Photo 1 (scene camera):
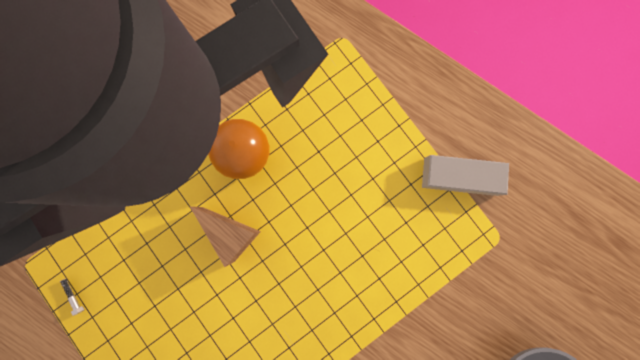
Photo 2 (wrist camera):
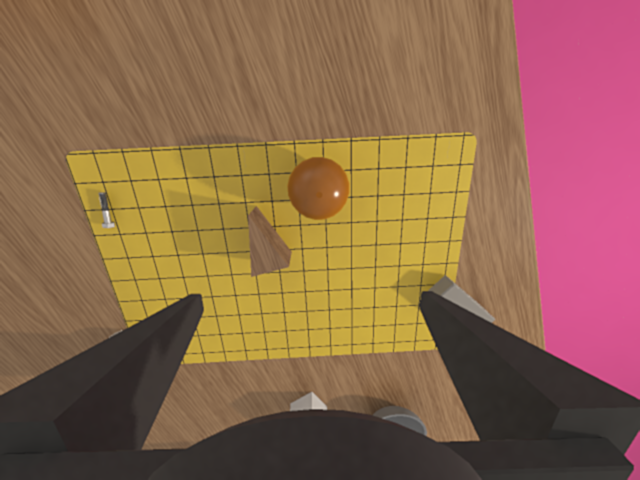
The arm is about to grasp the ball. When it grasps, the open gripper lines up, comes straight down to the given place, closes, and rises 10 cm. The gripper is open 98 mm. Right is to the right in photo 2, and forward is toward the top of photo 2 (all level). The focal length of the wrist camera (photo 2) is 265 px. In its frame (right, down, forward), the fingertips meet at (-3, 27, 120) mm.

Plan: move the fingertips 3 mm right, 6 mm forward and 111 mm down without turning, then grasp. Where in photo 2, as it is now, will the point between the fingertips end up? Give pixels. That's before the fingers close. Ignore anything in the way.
(316, 218)

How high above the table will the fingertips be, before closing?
53 mm

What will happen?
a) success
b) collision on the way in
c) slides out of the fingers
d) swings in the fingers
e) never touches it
e

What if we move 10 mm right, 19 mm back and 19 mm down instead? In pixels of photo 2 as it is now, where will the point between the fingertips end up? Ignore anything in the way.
(332, 311)

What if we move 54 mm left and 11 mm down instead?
(200, 289)

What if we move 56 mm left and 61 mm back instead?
(207, 401)

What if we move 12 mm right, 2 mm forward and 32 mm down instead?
(334, 264)
